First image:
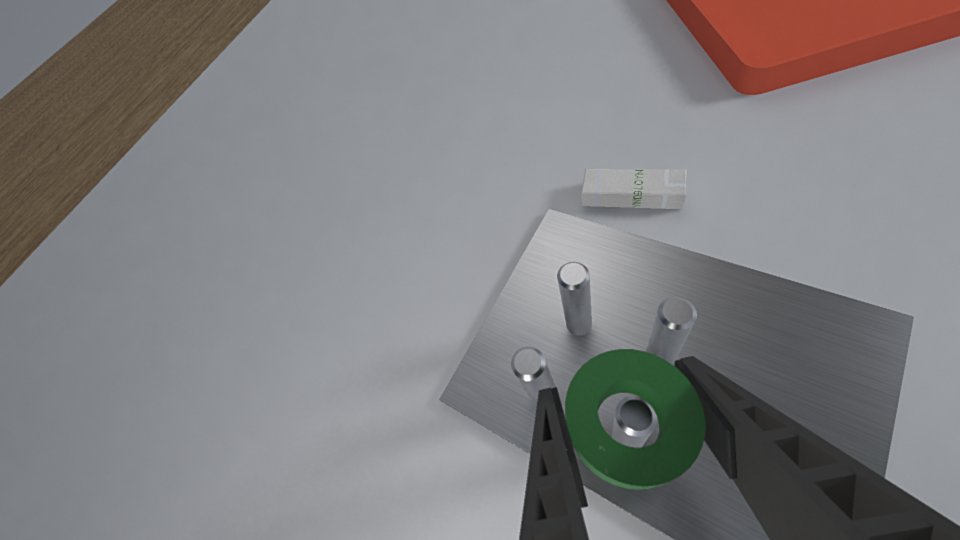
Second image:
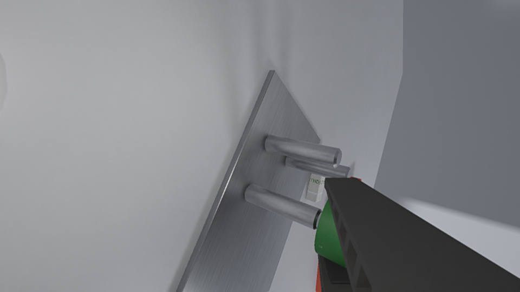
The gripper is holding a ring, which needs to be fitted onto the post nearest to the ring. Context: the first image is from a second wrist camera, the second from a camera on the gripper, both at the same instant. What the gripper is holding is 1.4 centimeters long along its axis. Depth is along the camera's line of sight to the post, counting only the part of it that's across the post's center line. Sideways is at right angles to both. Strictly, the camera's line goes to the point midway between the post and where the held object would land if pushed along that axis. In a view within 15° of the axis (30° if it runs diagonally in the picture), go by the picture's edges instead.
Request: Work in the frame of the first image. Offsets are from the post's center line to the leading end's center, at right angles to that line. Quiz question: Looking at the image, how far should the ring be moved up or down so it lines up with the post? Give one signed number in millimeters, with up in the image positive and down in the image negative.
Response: +3 mm

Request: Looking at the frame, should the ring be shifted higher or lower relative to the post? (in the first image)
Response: Higher
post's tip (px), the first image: (636, 414)
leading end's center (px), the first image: (627, 422)
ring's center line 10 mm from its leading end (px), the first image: (630, 415)
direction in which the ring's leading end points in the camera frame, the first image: [0.22, 0.50, 0.84]
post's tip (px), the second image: (319, 220)
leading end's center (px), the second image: (327, 220)
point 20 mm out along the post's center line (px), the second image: (359, 236)
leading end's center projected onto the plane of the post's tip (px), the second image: (318, 216)
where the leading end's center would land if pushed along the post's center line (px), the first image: (626, 425)

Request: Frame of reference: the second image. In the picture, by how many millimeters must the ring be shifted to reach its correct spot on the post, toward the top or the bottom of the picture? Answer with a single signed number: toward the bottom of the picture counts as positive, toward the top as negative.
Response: +1 mm
